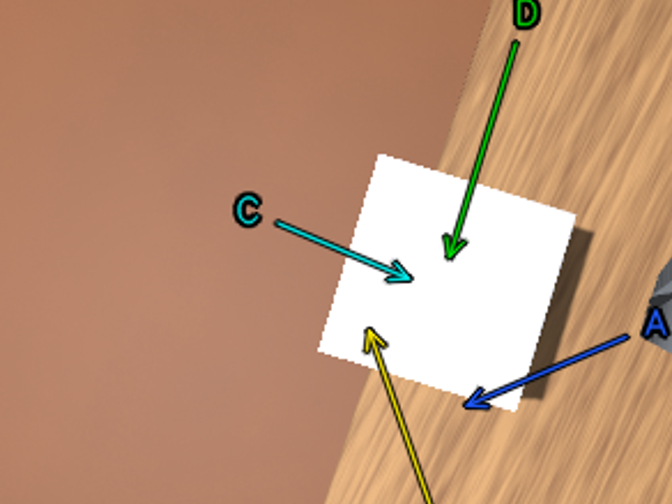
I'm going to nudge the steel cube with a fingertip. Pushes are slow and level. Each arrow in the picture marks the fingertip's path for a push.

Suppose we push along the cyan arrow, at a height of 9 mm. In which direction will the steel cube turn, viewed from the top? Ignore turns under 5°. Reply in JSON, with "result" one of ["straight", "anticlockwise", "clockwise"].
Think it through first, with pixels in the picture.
The push goes from (277, 223) to (408, 278).
In the picture, it goes mostly right.
The center of mass is at (442, 288). Projected to the push's height, it's at (439, 291).
The push's line passes through the center of mass.
Pushing right, through the center of mass, slides it with almost no turn.
Answer: {"result": "straight"}
